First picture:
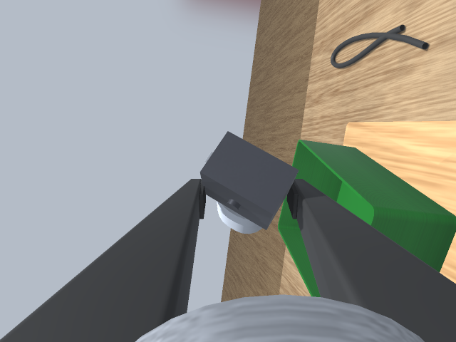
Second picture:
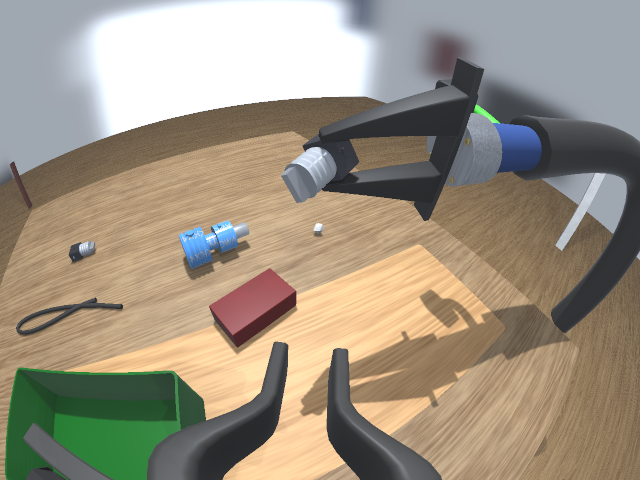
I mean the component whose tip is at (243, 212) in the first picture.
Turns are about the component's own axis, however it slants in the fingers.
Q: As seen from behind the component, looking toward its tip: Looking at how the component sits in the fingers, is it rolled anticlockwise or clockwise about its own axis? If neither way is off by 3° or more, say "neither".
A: clockwise
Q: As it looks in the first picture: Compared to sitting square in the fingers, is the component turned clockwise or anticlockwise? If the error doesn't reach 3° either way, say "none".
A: clockwise
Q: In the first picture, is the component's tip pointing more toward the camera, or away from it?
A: away
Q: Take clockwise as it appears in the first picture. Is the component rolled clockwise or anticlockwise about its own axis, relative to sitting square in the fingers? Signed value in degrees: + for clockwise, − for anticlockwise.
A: +31.4
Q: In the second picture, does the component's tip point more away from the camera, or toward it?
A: toward
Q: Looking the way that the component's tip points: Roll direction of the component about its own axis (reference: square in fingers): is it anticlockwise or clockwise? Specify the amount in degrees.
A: 31.4° clockwise
